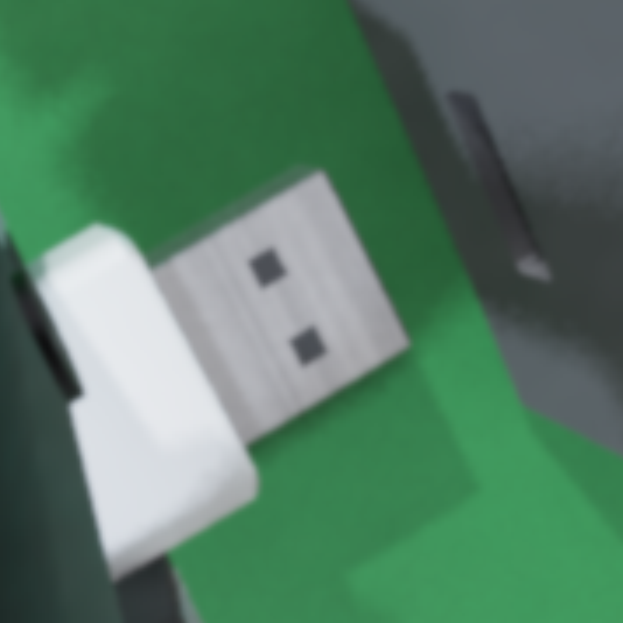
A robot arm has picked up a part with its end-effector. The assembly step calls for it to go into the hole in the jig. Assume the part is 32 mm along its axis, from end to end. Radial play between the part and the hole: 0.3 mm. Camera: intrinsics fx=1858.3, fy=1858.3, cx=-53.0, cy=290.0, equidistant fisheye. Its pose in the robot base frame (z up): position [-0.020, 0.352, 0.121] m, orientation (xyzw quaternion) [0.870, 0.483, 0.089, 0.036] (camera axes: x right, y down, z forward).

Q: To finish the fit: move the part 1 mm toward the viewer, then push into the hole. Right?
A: Not yet. That move goes the wrong way. Swing the part's tail end 3° toward the top of the picture, pivoting on its leading end. Shift the part 1 mm away from the viewer. Then push it straight in.
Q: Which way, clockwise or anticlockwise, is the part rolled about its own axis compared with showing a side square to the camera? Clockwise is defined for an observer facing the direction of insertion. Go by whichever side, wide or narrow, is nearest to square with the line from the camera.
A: clockwise
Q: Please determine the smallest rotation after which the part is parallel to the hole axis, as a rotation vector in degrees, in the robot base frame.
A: [0, 0, -3]
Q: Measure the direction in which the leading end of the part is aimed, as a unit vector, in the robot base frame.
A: [0.04, 1.00, 0.00]
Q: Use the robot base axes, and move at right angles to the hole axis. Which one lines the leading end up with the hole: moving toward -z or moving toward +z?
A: -z
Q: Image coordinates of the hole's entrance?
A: x=497, y=185
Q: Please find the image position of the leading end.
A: x=357, y=252
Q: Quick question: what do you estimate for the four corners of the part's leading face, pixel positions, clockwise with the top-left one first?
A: x=300, y=161, x=324, y=167, x=414, y=345, x=387, y=332
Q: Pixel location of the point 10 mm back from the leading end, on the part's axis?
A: x=214, y=338
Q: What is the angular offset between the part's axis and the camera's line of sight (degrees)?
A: 77
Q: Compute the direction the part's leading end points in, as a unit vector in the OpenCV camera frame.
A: [0.86, -0.50, 0.03]
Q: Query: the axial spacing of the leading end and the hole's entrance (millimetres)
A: 10
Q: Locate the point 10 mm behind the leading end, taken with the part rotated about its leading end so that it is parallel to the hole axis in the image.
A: x=210, y=330
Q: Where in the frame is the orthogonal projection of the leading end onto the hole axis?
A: x=357, y=261
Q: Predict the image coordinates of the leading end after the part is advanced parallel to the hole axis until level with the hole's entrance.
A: x=499, y=176
